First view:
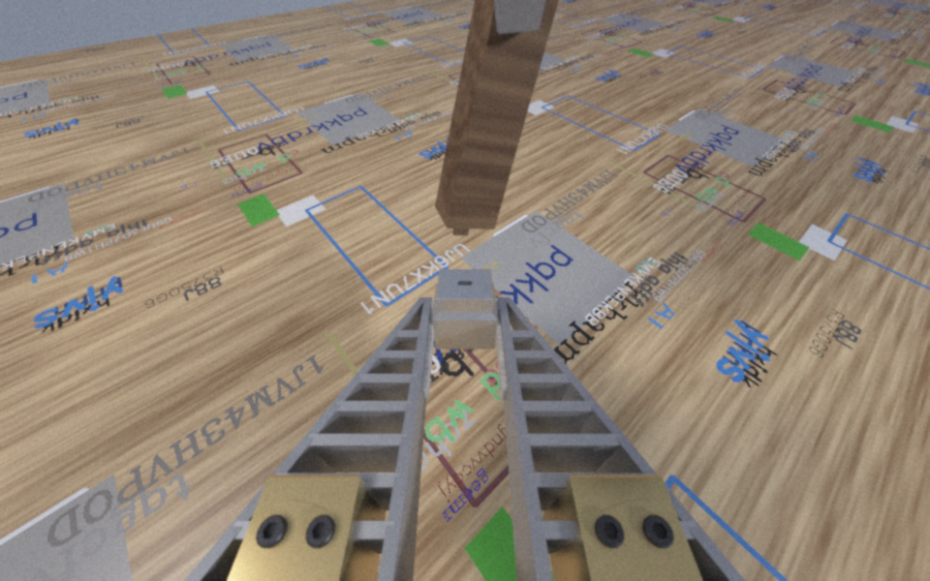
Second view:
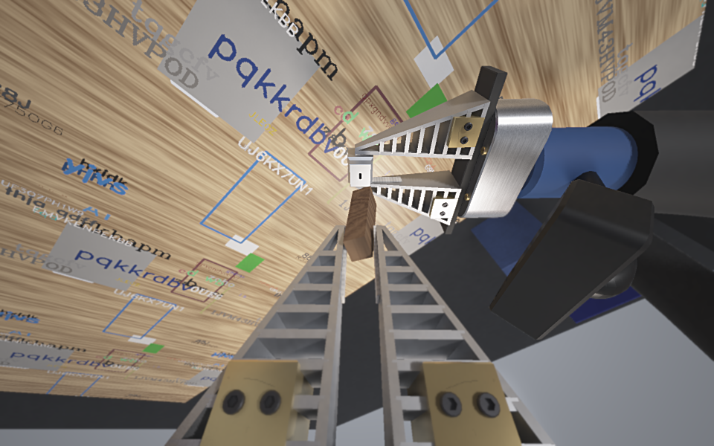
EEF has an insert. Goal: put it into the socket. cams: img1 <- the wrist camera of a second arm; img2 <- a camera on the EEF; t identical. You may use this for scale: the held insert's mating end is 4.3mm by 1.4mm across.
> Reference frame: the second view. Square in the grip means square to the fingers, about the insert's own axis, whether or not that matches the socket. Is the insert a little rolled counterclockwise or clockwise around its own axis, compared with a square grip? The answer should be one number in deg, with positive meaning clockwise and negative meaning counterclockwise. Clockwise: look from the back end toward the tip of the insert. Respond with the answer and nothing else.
-19
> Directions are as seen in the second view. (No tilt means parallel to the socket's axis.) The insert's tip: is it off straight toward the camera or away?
Away, by 12°.
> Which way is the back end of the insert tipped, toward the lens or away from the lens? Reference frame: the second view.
Toward the lens
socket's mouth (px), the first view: (464,283)
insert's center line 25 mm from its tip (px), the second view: (362,213)
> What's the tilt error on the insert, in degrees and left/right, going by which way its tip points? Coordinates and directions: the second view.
4° right
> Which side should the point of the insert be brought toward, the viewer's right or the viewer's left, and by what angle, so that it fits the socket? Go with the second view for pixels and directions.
The viewer's left, 4°
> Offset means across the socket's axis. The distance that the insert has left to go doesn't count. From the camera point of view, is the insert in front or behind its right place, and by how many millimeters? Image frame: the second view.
Behind, 1.3 mm
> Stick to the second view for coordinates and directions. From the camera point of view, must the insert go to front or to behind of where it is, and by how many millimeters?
To front, 1.3 mm
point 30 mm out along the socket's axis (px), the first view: (464,190)
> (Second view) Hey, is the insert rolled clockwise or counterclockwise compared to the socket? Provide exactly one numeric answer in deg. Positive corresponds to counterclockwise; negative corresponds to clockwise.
19
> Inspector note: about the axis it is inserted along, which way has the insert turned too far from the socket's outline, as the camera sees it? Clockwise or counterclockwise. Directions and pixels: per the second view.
counterclockwise
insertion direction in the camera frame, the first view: [0.00, 0.73, 0.69]
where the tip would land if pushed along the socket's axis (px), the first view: (460,289)
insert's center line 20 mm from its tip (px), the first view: (479,154)
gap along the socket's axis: 19.4 mm
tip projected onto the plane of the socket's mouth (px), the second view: (364,177)
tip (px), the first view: (460,234)
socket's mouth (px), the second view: (360,176)
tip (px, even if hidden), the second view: (365,194)
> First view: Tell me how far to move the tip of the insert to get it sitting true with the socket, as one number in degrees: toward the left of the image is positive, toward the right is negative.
-12°
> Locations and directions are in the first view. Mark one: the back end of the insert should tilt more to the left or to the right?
left
